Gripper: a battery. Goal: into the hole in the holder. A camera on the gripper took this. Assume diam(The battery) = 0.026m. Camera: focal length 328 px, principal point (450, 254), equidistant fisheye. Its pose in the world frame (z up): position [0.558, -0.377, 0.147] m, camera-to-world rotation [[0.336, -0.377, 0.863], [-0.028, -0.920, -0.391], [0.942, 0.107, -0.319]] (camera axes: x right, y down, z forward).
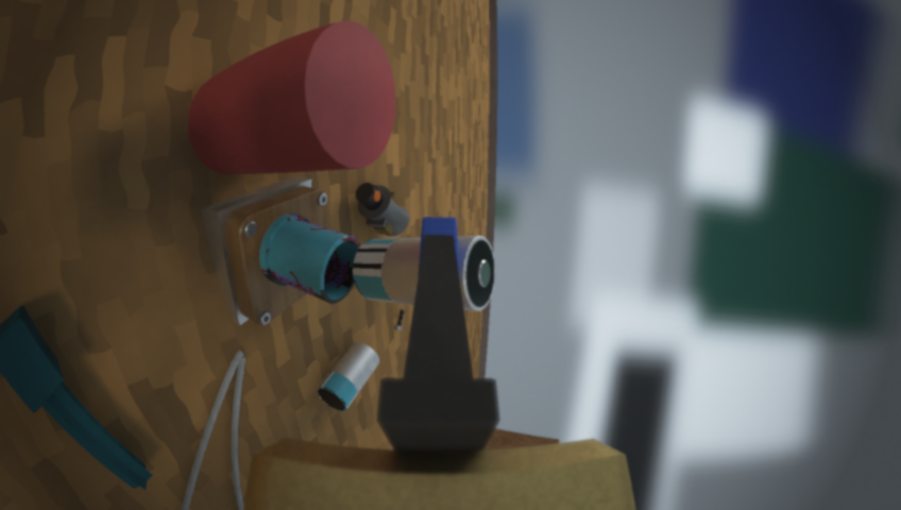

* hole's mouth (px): (342, 270)
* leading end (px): (374, 269)
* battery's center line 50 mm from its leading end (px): (482, 273)
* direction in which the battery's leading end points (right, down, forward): [-0.87, 0.00, 0.50]
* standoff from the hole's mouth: 12.8 mm
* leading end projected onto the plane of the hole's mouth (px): (350, 261)
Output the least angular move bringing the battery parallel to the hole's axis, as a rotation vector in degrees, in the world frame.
[20, 8, 1]
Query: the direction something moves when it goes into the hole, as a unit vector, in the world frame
[0.00, 0.18, -0.98]
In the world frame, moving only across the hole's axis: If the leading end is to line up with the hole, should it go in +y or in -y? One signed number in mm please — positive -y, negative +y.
2.0
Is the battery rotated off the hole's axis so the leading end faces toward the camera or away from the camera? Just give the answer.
away
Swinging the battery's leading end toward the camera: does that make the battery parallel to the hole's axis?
yes
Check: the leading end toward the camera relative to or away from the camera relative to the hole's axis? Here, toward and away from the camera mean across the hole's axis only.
away
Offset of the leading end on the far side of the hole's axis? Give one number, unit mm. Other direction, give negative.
3.3
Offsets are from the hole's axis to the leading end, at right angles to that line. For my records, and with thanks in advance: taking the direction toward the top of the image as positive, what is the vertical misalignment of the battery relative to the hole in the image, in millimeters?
+4.8 mm
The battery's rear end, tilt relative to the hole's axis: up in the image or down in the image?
up
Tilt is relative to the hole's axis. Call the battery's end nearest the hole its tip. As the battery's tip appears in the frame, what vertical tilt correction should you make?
Tip tilted up
